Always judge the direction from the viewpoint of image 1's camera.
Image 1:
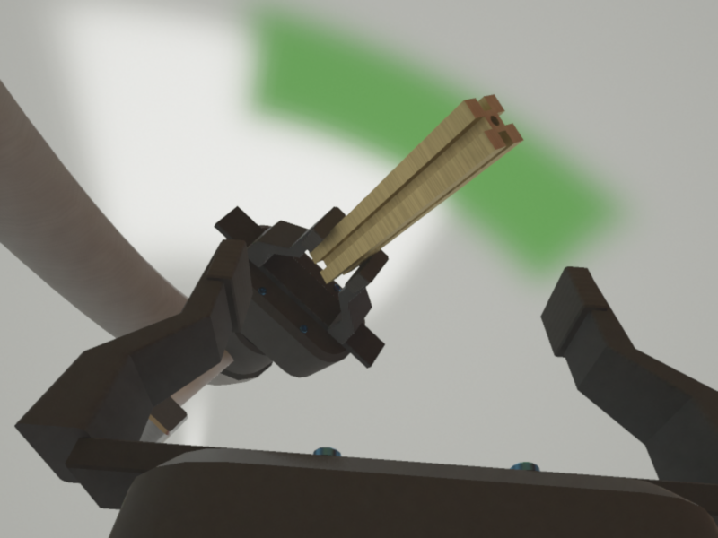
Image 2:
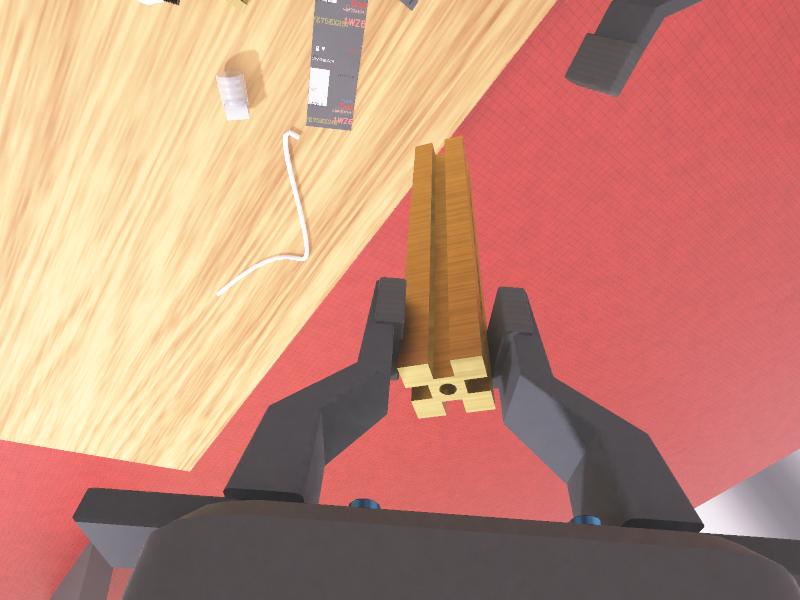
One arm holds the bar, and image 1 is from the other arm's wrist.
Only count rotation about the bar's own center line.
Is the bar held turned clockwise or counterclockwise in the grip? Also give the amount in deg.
19.7° clockwise

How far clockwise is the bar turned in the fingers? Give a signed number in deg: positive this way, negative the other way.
19.7
